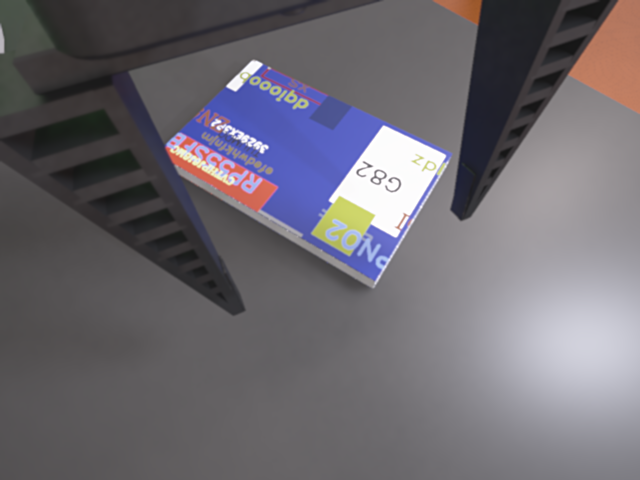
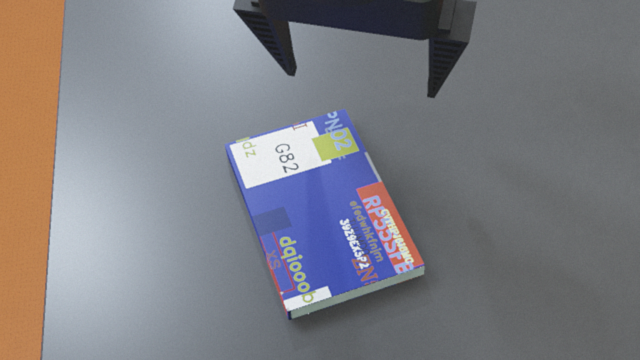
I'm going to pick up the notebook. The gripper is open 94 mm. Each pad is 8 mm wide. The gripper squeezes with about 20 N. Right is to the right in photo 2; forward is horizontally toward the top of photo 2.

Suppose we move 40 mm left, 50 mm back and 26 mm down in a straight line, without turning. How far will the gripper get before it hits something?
All the way
